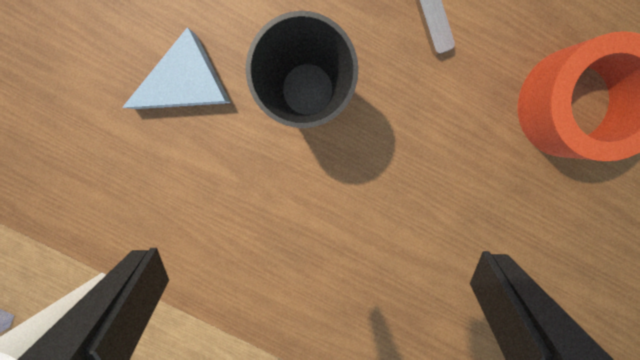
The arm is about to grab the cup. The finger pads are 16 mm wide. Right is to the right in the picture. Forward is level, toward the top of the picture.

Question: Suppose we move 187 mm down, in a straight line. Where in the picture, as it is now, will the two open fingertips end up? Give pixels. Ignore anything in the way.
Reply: (263, 181) and (377, 182)

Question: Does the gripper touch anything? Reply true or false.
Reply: false

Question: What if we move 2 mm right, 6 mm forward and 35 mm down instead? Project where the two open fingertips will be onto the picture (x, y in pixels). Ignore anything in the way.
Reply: (208, 219) and (442, 222)

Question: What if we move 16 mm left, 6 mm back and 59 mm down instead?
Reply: (189, 228) and (389, 230)

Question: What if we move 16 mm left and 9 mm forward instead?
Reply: (115, 237) and (429, 241)

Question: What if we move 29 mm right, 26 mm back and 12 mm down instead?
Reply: (258, 313) and (528, 316)
